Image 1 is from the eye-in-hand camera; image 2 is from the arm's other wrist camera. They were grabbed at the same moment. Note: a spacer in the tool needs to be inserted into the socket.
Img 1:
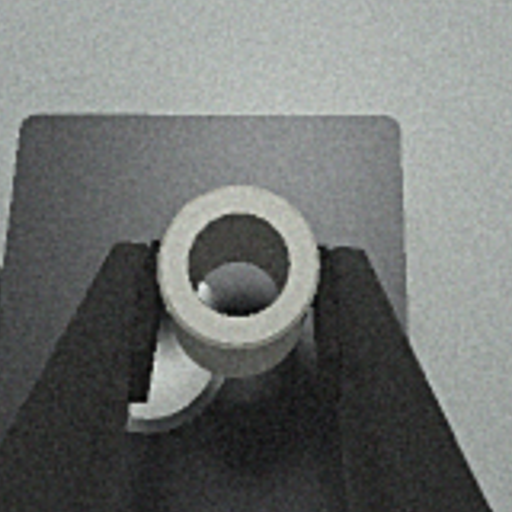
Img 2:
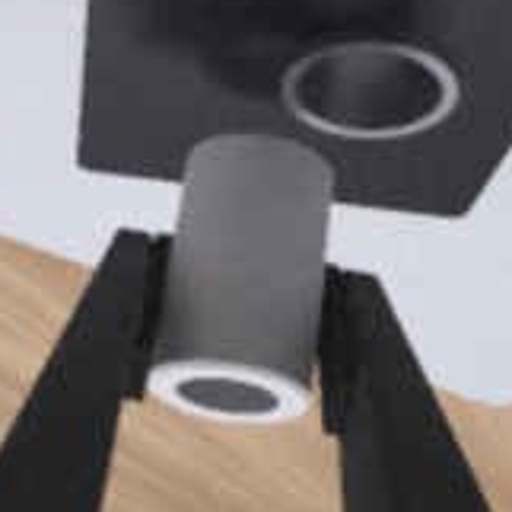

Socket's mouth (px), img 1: (151, 346)
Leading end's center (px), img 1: (237, 306)
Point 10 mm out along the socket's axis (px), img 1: (143, 338)
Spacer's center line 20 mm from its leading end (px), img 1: (238, 281)
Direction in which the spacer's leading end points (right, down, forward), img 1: [-0.05, 0.45, 0.89]
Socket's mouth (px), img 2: (369, 92)
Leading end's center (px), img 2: (260, 172)
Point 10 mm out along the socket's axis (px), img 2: (368, 153)
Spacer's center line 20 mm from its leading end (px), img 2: (240, 308)
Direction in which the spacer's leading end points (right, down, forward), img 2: [0.11, -0.77, 0.62]
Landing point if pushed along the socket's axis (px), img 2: (266, 95)
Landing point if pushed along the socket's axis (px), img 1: (241, 318)
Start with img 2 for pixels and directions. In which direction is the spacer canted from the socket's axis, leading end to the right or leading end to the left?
Right
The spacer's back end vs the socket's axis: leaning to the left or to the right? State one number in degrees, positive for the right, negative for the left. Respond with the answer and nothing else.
-4
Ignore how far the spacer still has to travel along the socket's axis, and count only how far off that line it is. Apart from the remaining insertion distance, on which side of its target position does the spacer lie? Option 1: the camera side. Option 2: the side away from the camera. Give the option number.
2
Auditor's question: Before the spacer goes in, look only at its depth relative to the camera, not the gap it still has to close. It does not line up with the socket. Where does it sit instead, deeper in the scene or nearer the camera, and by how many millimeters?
Deeper in the scene, 1.9 mm
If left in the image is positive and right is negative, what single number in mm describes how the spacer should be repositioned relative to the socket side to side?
-15.3 mm
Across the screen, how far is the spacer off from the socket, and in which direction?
15.3 mm to the left
